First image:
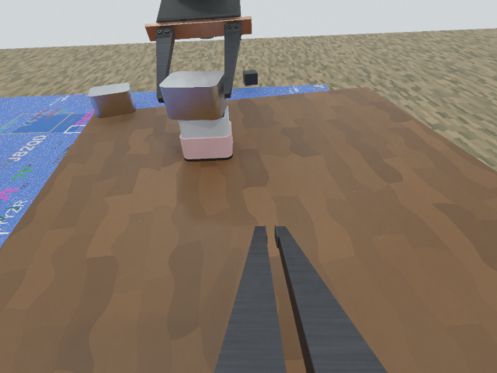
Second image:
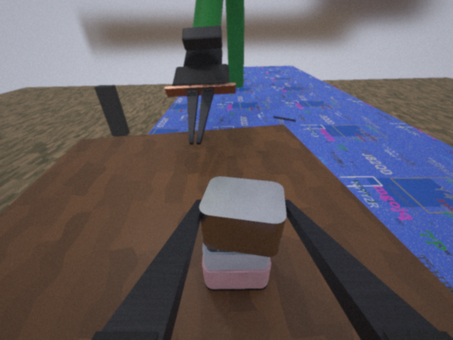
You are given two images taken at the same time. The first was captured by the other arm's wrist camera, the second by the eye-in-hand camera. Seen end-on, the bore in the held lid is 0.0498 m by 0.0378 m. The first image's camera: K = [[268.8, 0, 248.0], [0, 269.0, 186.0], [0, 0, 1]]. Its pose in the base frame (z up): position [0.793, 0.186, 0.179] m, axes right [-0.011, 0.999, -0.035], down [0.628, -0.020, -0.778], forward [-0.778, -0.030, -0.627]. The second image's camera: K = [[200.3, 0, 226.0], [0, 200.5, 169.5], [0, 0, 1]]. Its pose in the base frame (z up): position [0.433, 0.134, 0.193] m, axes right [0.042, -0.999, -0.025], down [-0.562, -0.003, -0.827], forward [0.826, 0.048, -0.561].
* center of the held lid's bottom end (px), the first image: (198, 110)
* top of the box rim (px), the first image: (203, 112)
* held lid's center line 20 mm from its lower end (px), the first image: (195, 90)
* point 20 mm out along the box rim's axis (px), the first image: (201, 92)
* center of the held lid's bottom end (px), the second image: (241, 228)
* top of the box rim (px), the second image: (235, 232)
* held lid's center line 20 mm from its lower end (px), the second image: (243, 209)
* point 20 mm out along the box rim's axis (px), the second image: (235, 214)
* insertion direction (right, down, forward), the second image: [0.02, 0.83, 0.56]
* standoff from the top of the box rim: 2.9 mm
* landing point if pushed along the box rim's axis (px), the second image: (241, 231)
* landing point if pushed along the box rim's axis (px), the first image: (199, 113)

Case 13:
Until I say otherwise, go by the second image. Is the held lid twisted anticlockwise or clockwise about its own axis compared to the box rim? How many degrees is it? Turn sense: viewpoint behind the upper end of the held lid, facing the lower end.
clockwise, 10°

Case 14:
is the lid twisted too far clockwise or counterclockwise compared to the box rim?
clockwise

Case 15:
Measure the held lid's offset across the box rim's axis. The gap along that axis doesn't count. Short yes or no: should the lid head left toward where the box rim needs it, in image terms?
Yes

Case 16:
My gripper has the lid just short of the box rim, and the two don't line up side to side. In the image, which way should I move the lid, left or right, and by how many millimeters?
Left, 4.6 mm

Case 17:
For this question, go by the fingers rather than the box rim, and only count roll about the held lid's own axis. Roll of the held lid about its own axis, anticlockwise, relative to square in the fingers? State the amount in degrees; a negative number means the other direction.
-10

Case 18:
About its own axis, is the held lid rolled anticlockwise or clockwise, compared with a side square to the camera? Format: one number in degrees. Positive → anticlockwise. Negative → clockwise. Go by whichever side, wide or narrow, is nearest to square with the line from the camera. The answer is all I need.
-4

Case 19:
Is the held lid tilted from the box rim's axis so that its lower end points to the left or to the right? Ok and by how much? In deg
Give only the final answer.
left, 1°

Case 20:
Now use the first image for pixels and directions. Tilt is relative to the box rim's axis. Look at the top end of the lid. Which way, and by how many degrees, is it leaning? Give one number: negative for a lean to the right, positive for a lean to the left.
+2°

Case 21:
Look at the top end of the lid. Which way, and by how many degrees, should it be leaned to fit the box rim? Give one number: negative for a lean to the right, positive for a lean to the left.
-2°
